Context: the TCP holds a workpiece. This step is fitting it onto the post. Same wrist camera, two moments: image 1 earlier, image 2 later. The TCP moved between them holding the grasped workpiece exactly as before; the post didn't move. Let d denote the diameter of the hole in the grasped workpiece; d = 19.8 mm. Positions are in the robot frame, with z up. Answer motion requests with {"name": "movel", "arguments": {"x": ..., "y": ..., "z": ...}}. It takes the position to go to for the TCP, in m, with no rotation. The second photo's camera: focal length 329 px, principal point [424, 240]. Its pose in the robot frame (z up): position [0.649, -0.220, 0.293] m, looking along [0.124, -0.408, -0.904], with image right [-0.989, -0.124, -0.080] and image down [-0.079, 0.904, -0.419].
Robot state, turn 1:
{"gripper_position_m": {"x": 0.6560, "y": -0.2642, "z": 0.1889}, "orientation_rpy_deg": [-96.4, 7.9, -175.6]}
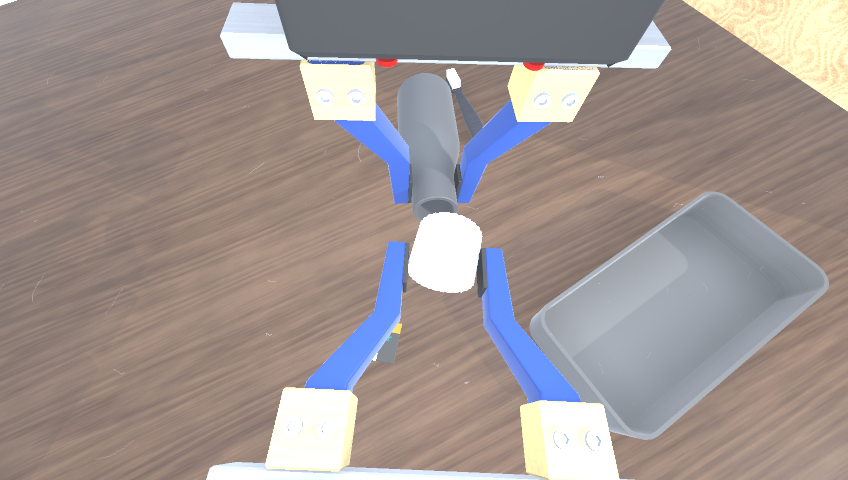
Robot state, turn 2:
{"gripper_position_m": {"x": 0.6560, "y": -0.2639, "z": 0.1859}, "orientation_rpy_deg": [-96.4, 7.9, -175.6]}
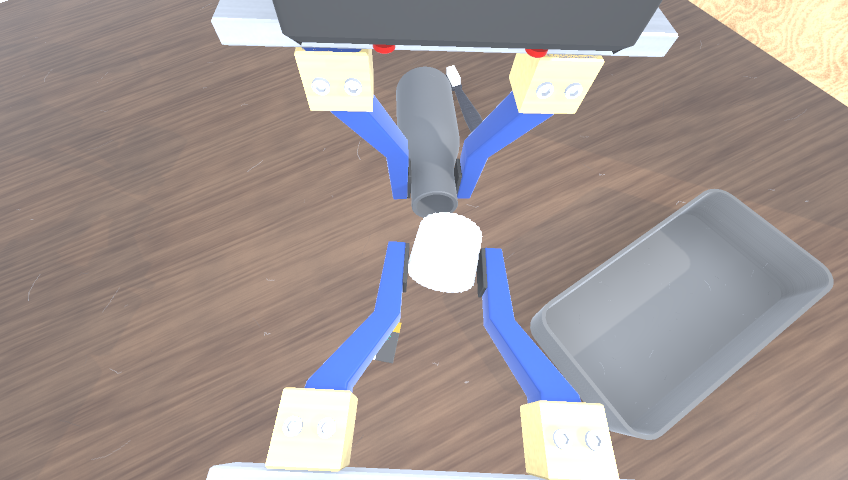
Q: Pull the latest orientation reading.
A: [-96.4, 7.9, -175.6]
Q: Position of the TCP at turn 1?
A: {"x": 0.6560, "y": -0.2642, "z": 0.1889}
